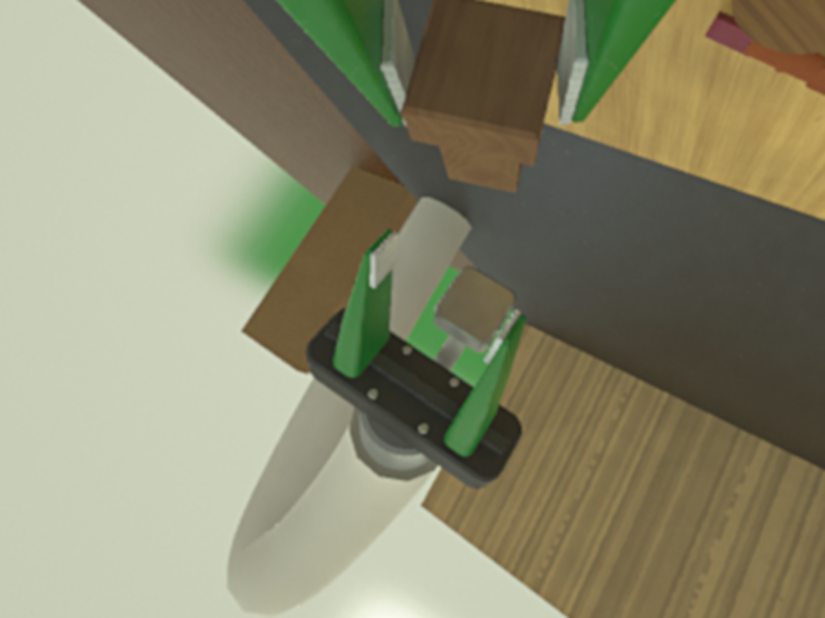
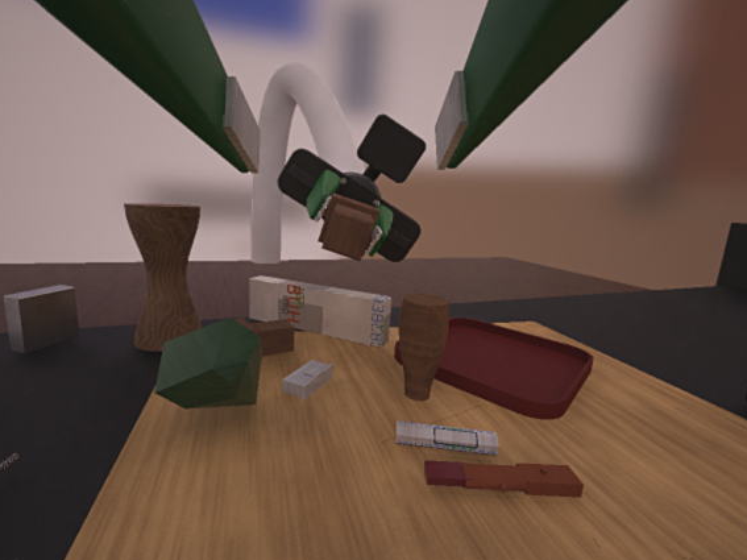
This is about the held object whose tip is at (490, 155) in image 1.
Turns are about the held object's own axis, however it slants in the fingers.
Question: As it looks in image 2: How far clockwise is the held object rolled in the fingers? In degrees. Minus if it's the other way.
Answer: -14
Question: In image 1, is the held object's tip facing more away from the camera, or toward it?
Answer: Away
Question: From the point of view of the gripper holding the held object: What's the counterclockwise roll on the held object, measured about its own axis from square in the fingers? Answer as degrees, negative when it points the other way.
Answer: -14
